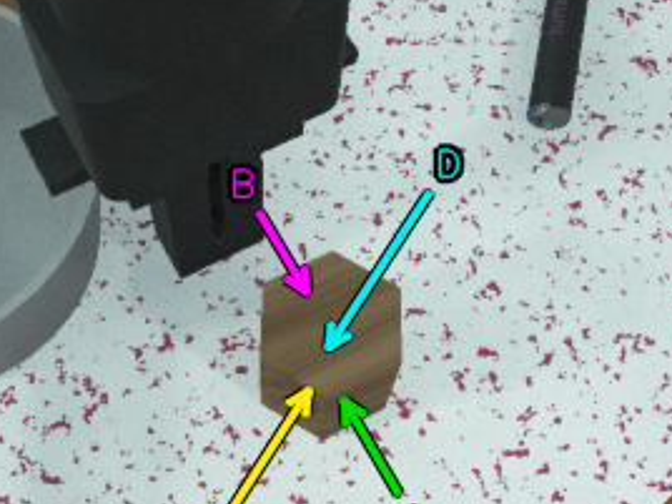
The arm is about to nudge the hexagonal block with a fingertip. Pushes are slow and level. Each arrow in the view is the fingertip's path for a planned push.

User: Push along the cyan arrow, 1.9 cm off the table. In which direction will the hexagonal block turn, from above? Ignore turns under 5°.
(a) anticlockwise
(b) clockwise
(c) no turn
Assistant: c

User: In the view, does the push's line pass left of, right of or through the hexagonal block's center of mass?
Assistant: Through it

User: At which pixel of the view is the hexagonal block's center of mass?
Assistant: [327, 349]

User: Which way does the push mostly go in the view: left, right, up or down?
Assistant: down

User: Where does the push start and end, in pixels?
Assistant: From [428, 193] to [328, 347]
